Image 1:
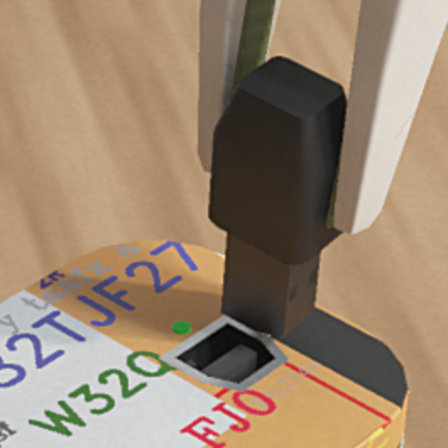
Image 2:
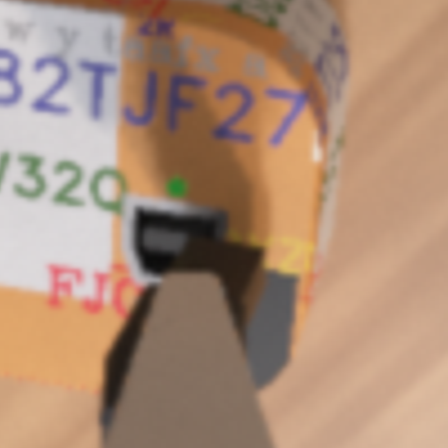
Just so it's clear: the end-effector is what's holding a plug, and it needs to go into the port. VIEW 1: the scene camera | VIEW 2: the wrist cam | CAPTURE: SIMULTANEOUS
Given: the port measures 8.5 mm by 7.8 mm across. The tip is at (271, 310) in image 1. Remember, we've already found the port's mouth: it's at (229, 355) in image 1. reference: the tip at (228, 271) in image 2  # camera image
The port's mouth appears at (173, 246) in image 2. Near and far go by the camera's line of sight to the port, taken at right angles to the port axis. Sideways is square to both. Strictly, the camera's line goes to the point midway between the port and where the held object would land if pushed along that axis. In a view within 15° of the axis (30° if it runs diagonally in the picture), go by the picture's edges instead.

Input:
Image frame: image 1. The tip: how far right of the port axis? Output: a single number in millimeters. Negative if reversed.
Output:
4

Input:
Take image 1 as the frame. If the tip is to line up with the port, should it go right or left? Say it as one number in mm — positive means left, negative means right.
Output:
4

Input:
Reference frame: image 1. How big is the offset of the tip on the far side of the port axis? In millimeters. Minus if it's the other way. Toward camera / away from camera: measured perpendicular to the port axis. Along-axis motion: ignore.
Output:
5

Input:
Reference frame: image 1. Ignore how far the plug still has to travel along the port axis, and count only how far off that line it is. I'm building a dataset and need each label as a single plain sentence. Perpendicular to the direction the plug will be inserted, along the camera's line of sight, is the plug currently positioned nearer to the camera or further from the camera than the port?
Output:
It is positioned further from the camera.

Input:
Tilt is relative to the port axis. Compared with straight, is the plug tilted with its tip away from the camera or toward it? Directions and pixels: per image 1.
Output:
It's tilted with its tip away from the camera.

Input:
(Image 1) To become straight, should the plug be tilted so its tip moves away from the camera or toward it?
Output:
It should be tilted so its tip moves toward the camera.
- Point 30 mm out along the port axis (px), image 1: (239, 109)
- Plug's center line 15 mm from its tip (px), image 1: (281, 200)
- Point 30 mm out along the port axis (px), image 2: (95, 407)
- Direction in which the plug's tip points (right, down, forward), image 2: [0.27, -0.49, 0.83]
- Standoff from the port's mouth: 3 mm
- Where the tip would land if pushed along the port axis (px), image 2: (233, 258)
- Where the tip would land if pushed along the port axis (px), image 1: (269, 331)

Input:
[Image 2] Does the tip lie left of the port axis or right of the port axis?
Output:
Right

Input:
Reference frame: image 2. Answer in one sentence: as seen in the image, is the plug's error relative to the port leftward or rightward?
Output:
Its error is rightward.
